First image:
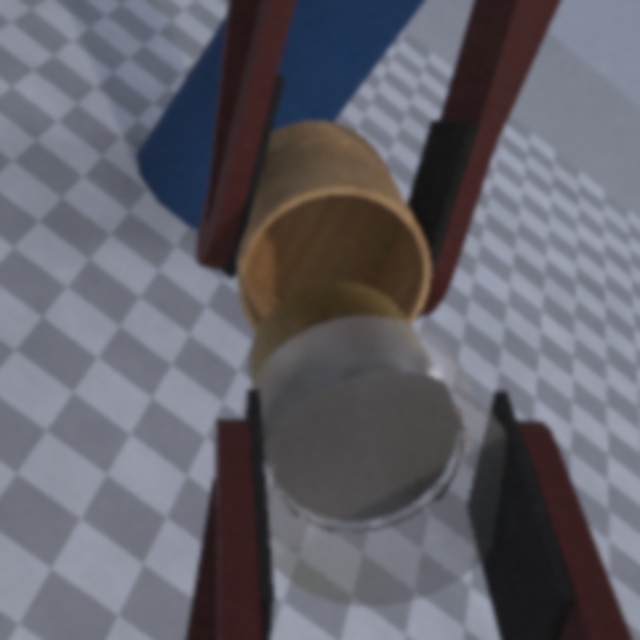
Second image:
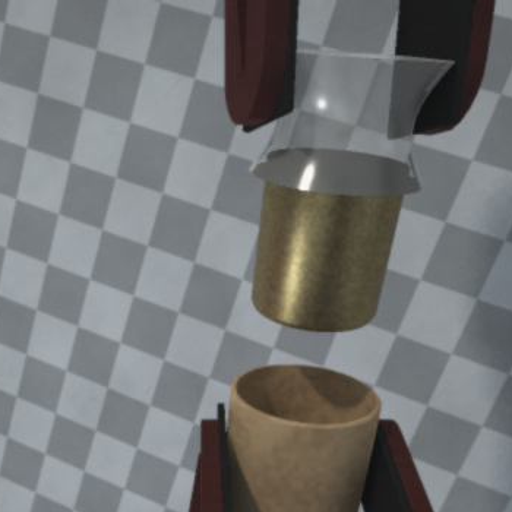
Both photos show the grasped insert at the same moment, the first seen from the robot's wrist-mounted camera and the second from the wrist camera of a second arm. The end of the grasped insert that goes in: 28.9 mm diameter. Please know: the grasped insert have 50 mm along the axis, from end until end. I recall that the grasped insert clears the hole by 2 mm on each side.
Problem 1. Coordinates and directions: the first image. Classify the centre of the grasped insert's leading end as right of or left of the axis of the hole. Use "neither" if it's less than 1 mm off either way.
Left
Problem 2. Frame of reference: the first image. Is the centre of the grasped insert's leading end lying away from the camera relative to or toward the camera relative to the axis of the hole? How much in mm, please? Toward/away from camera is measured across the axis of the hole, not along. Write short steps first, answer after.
The first image: tip at [331, 358], hole at [334, 281]
The second image: tip at [312, 307], hole at [305, 391]
Let g be the gap along the axis, d the offset away from the first image's camera, and s the offset to the right in the first image
s ≈ -4.2 mm
In the first image it looks 12.6 mm out along the axis: 0.4 g + 0.92 d + 0.02 s = 12.6
In the second image it looks 19.6 mm out along the axis: 0.92 g + 0.28 d - 0.28 s = 19.6
Solving: g = 18.2 mm, d = 5.9 mm
Final answer: Away, 5.9 mm
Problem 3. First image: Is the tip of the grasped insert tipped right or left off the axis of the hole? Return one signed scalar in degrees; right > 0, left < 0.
-2
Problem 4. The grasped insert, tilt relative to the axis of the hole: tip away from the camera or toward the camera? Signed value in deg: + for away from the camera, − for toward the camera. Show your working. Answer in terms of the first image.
If it were straight, the grasped insert would be seen about 27° from end-on
It's seen about 23° from end-on
Its tail end leans 27 - 23 = 4° toward the camera, so its tip points away from the camera
Final answer: 4
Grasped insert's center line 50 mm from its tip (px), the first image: [381, 493]
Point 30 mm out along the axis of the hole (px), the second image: [324, 264]
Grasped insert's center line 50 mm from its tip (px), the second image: [355, 57]
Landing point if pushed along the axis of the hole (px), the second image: [301, 379]
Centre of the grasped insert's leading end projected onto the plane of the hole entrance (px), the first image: [320, 316]
